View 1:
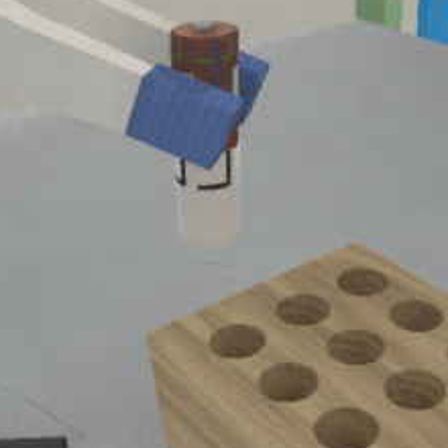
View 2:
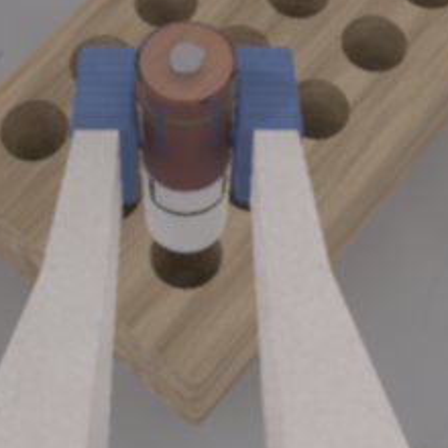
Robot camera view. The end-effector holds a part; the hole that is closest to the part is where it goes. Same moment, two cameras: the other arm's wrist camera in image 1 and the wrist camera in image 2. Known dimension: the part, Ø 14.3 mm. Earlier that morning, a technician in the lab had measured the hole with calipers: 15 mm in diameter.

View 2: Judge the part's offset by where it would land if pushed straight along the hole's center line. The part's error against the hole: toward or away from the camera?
Toward
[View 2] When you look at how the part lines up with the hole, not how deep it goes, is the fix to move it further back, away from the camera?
Yes
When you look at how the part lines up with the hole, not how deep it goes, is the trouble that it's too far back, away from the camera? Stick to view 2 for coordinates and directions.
No
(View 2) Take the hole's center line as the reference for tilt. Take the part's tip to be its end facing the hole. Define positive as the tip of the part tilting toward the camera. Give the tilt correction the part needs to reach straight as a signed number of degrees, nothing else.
-3.4
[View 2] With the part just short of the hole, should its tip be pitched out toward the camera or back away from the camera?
Back away from the camera
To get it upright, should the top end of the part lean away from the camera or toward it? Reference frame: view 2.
toward
